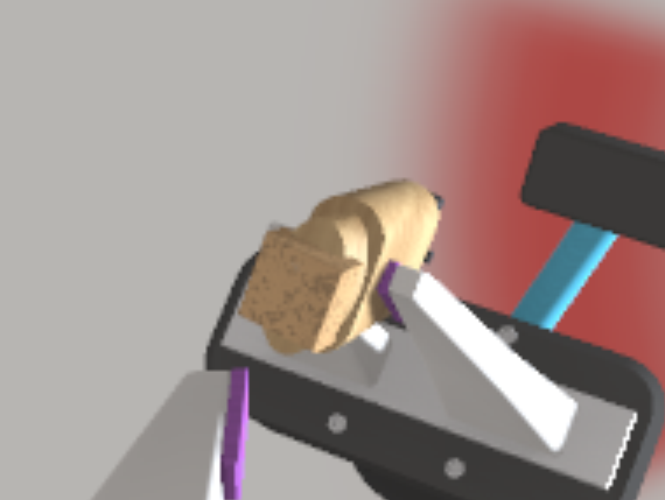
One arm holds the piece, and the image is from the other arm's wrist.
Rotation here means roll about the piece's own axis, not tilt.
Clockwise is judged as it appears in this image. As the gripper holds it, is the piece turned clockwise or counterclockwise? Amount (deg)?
clockwise, 6.5 deg

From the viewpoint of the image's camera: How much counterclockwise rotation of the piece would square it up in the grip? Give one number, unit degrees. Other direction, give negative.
6.5

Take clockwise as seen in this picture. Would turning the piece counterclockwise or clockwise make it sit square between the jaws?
counterclockwise

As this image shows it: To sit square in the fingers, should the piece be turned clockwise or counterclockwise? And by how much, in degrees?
counterclockwise, 6.5 deg
